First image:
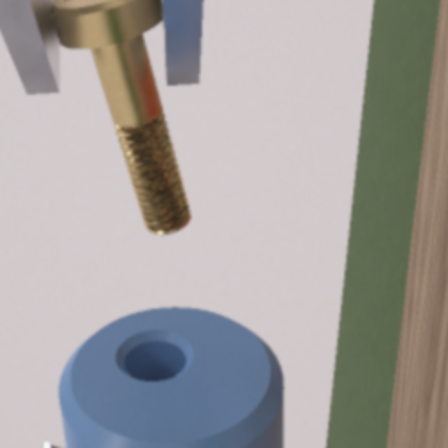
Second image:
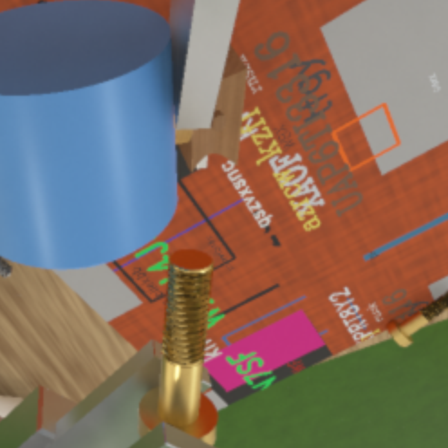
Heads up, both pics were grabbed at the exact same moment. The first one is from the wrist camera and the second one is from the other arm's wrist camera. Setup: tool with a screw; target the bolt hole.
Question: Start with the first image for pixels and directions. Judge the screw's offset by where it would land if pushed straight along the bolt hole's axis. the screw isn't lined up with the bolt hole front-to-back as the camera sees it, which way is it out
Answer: back, away from the camera
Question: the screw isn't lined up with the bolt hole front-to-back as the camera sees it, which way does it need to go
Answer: forward, toward the camera
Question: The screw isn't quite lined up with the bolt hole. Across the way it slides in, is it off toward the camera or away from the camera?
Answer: away
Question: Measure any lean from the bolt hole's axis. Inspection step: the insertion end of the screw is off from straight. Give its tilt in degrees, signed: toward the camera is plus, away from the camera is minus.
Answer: -7°
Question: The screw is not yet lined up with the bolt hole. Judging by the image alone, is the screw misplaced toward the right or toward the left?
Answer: Toward the right
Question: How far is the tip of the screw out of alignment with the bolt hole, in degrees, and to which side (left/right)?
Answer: 11 degrees, right
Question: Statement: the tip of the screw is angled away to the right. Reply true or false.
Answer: true
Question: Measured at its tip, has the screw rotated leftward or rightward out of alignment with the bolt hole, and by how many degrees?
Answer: Rightward, 11°
